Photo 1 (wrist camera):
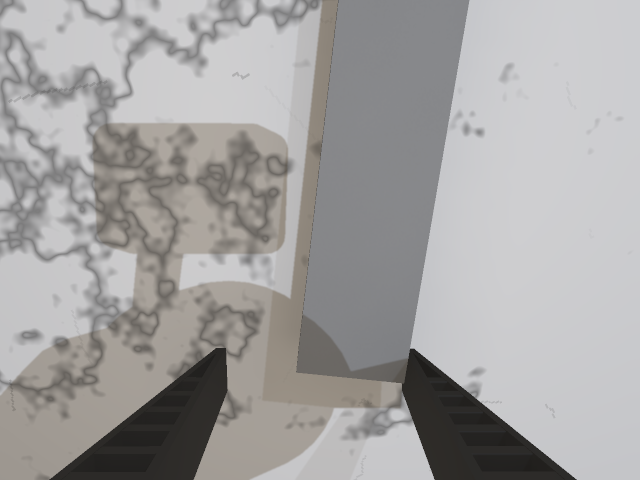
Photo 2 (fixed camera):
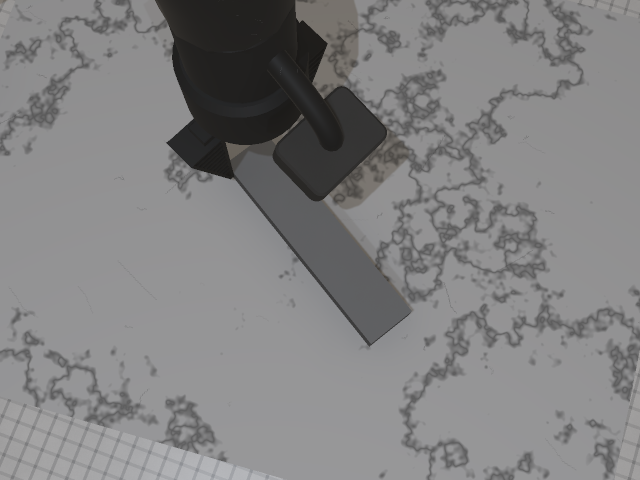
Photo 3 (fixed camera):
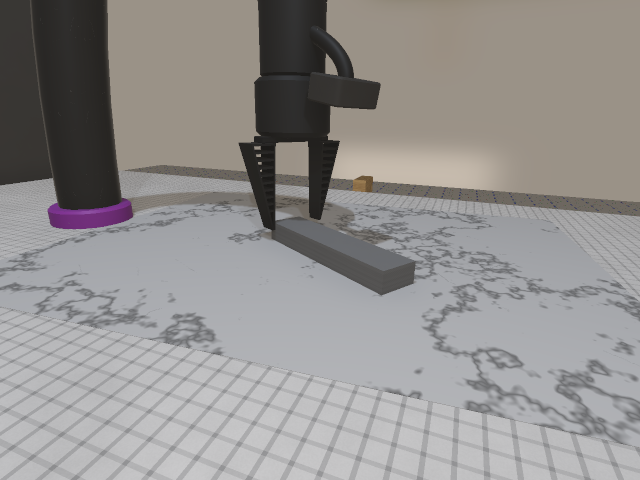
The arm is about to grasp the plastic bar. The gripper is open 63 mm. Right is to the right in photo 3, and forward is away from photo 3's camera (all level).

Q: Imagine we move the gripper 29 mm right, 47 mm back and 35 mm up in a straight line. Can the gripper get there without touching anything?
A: Yes.
